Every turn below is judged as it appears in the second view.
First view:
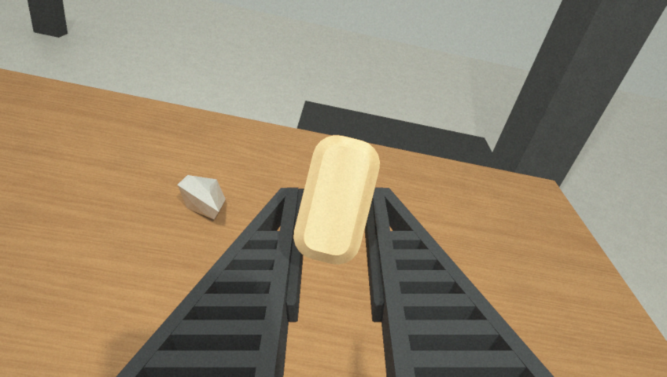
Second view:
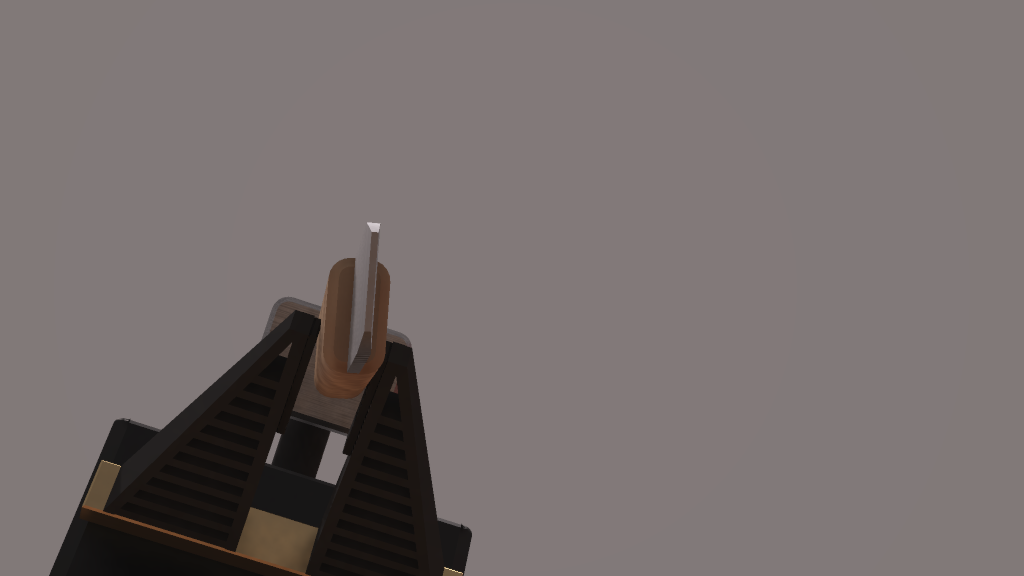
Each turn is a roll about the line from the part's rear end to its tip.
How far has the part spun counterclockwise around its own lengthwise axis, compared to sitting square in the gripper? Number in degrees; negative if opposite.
14
